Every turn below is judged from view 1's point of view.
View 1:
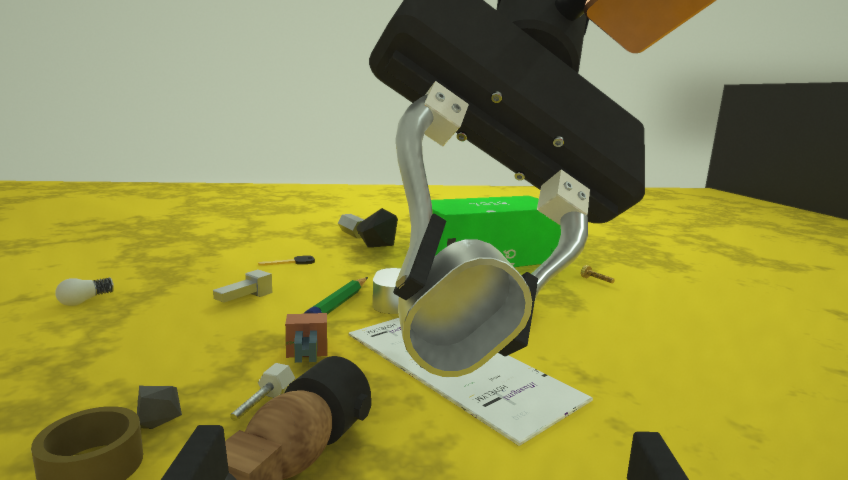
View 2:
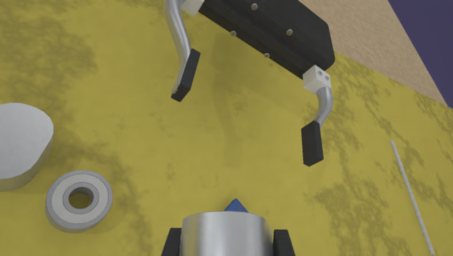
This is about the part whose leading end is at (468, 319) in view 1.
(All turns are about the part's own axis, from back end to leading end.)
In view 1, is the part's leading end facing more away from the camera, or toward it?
toward

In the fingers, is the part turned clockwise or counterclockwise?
clockwise
